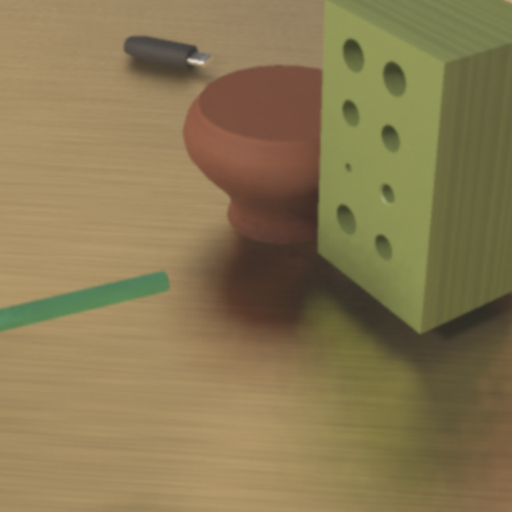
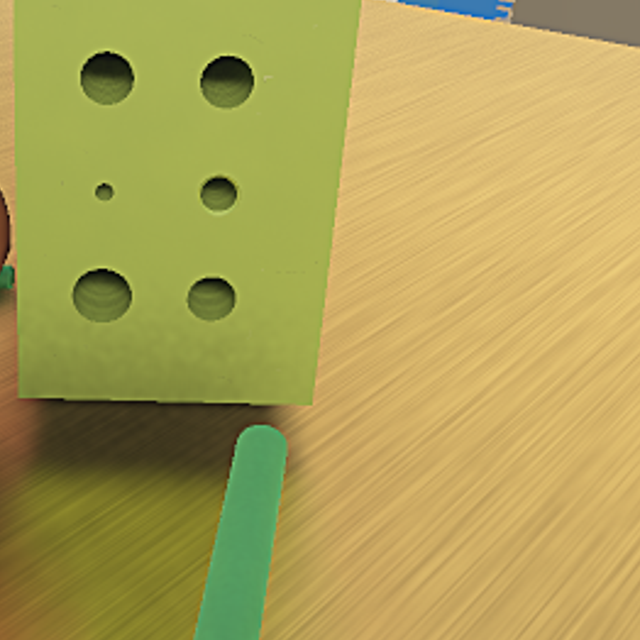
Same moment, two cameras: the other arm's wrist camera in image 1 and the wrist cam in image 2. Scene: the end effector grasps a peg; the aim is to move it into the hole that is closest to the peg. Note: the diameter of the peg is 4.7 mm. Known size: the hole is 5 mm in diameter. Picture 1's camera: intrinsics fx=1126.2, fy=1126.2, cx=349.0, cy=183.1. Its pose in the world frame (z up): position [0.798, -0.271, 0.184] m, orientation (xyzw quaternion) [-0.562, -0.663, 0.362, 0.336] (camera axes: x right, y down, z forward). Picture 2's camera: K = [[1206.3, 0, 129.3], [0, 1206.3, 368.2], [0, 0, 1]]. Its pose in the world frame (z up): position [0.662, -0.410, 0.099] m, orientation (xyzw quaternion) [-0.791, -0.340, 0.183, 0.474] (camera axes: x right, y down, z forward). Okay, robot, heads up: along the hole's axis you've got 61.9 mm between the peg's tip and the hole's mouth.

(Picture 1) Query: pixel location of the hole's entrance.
(387, 194)
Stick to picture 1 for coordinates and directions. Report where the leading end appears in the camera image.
(166, 280)
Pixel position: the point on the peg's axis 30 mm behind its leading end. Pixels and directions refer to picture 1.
(28, 313)
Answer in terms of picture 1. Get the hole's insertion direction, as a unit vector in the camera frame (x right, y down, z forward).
[0.79, -0.28, 0.54]
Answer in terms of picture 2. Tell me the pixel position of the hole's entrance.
(219, 195)
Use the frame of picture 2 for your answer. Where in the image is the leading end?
(262, 444)
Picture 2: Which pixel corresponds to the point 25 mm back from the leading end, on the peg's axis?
(230, 617)
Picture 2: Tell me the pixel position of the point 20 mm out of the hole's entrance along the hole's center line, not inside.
(230, 253)
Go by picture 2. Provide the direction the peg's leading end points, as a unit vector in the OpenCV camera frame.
[0.19, -0.47, 0.86]
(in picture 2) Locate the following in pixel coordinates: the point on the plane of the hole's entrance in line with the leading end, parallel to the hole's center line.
(218, 202)
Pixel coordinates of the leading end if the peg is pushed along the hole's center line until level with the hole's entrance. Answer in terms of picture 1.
(386, 197)
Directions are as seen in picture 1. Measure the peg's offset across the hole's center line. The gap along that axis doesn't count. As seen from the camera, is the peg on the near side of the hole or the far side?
far
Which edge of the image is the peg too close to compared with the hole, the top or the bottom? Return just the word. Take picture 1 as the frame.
bottom
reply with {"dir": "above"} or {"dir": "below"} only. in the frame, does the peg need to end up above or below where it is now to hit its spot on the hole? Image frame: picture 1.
{"dir": "above"}
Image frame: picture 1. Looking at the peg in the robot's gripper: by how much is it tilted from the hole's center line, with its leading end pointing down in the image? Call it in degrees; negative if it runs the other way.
7
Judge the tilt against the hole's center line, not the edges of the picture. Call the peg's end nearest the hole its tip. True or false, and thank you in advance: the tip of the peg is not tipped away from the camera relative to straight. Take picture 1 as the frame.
True
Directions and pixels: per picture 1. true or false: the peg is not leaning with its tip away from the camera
true
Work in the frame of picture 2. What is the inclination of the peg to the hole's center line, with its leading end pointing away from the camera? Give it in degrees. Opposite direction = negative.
3
